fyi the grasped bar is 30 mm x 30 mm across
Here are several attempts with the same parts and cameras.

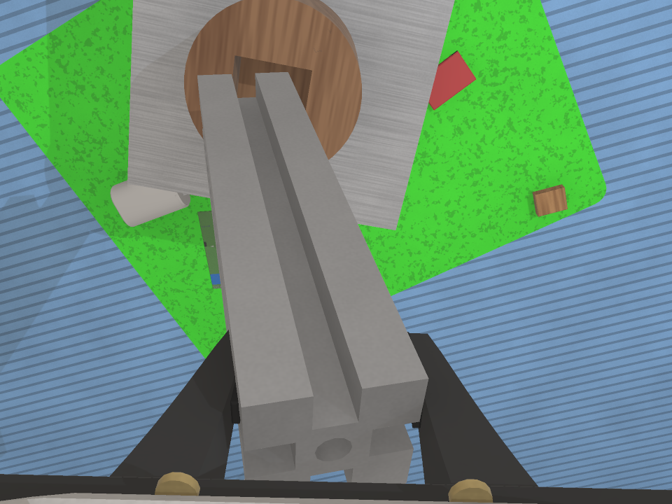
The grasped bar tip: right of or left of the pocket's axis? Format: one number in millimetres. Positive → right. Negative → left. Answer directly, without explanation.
-4
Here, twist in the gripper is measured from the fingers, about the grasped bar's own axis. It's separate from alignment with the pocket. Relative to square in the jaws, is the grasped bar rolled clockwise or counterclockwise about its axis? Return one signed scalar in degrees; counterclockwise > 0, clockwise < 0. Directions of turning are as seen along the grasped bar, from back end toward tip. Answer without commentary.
-1
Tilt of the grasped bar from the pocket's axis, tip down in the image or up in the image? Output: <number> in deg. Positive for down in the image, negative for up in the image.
-11
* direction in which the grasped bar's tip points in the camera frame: [-0.23, -0.60, 0.77]

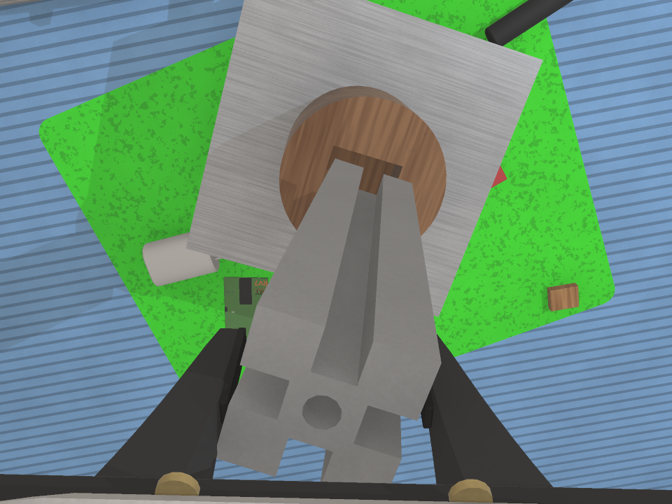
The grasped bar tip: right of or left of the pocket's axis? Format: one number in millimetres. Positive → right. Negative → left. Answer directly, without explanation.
0
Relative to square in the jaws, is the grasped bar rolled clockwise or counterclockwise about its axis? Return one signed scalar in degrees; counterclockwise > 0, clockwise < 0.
-15
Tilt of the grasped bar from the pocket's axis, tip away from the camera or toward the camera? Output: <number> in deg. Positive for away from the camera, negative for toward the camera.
4
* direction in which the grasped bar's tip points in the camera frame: [0.09, -0.31, 0.95]

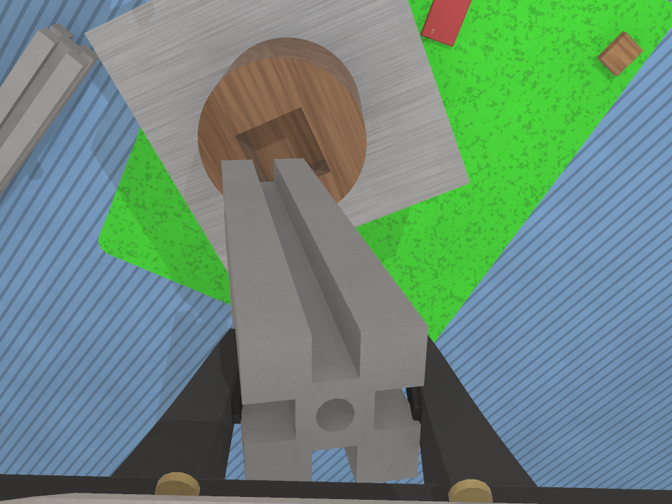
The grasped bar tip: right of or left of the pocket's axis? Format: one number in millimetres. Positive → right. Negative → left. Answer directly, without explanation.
-4
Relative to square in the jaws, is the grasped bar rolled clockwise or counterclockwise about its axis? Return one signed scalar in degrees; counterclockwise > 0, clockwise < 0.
1
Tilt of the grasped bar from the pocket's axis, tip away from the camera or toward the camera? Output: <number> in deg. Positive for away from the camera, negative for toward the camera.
11
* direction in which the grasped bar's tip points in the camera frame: [-0.20, -0.34, 0.92]

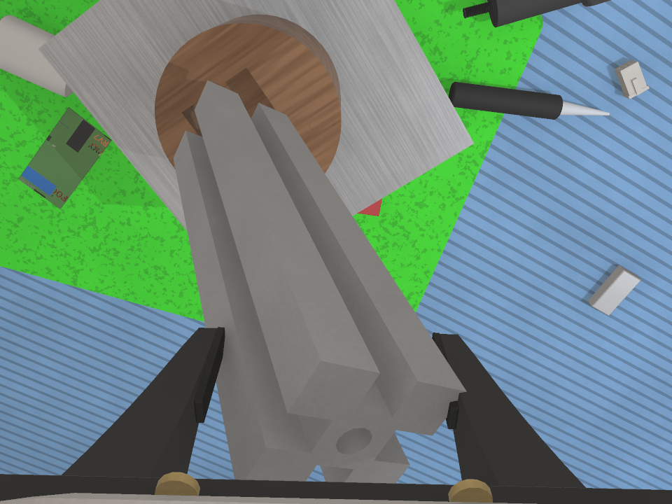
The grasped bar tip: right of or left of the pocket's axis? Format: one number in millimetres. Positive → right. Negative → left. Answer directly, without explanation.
0
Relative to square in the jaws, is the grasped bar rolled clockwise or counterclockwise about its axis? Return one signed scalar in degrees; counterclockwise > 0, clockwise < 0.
-28
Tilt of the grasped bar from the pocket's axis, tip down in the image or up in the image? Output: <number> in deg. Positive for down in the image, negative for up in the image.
-9
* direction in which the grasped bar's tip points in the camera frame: [-0.30, -0.53, 0.79]

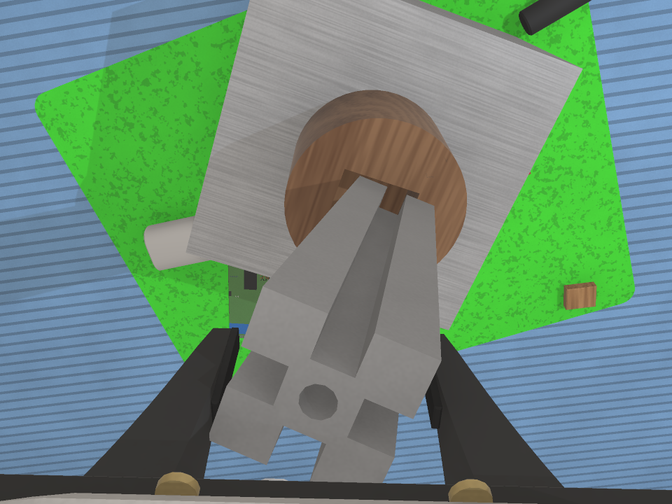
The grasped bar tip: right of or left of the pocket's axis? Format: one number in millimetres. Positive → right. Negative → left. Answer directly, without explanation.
5
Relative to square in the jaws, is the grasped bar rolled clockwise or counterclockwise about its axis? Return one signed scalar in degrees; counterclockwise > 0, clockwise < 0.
-19
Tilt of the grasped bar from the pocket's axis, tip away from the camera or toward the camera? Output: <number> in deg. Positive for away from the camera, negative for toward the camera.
13
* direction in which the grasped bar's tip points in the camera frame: [0.15, -0.25, 0.96]

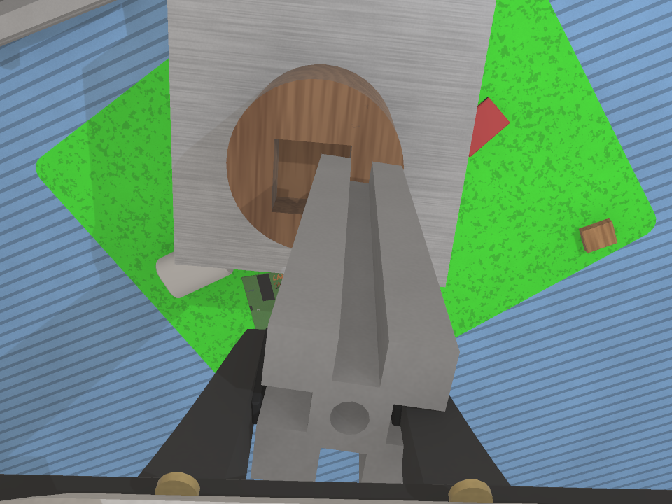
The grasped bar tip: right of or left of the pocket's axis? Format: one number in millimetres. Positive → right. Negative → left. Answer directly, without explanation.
18
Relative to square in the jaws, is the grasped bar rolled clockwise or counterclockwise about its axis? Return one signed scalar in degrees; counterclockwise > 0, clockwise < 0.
-7
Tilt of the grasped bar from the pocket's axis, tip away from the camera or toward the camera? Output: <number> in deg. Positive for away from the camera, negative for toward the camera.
3
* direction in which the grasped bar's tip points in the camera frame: [0.04, -0.35, 0.94]

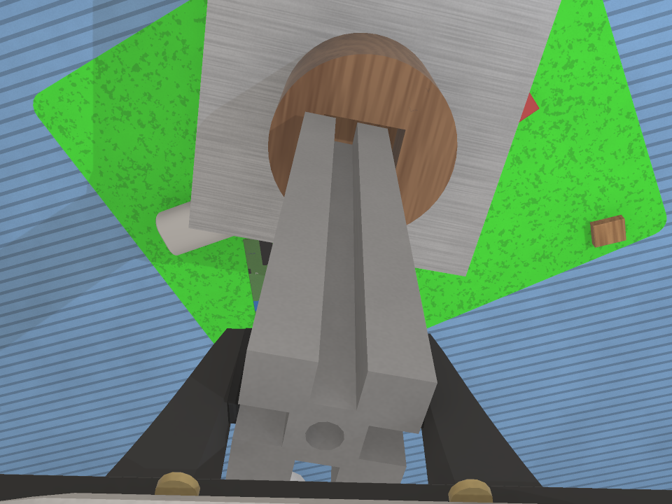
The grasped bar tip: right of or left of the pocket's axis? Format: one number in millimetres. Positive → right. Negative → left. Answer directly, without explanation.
-7
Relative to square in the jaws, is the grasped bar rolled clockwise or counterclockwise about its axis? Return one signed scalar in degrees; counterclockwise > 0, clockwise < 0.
-10
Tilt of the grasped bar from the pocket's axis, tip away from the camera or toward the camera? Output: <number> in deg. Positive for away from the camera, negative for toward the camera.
0
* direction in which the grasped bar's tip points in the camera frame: [0.02, -0.47, 0.88]

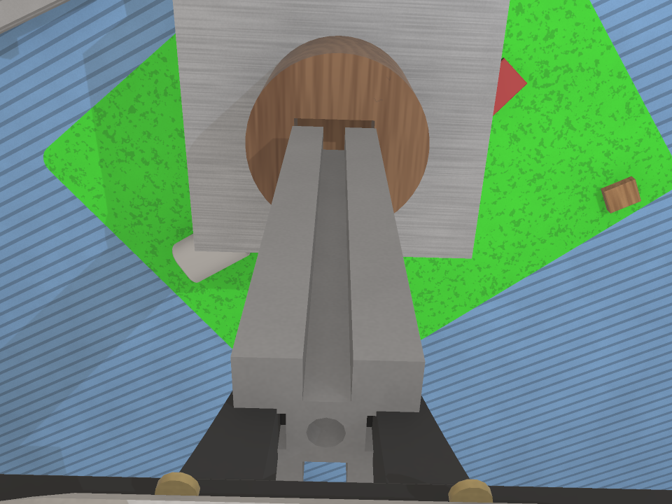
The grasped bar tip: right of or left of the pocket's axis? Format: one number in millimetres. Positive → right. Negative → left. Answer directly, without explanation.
0
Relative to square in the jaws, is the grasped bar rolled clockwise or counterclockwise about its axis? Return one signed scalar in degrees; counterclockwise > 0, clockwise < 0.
0
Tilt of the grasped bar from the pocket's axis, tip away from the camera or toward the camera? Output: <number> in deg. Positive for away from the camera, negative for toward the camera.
0
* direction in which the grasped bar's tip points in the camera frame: [0.00, -0.45, 0.89]
